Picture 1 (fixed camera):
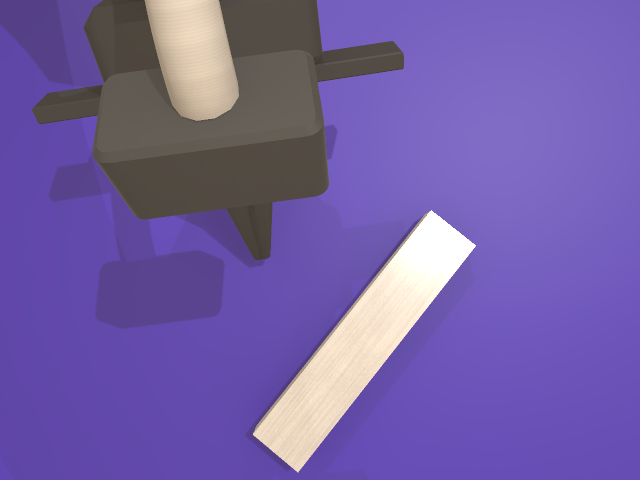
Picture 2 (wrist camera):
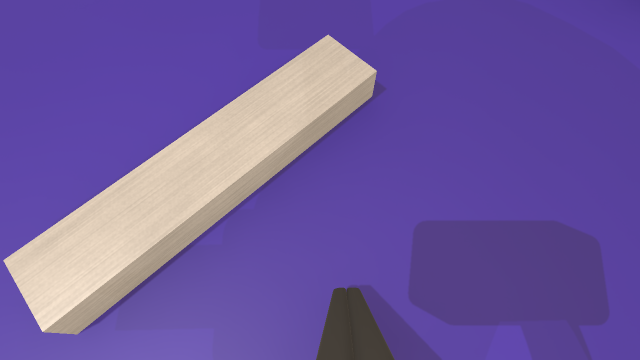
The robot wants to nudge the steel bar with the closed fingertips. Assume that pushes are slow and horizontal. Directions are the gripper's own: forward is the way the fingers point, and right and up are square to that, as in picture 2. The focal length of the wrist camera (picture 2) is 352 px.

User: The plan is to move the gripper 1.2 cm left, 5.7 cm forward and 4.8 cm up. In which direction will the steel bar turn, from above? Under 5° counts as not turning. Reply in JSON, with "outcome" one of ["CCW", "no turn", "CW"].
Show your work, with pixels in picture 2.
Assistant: The push goes from [346, 296] to [303, 85].
In picture 2, it goes mostly up.
The center of mass is at [219, 164].
The push's line passes right of the center of mass.
Pushing up, right of the center of mass, turns it counterclockwise.
Answer: {"outcome": "CCW"}

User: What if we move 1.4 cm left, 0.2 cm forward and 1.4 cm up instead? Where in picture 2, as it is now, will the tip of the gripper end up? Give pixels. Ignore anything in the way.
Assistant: [292, 251]
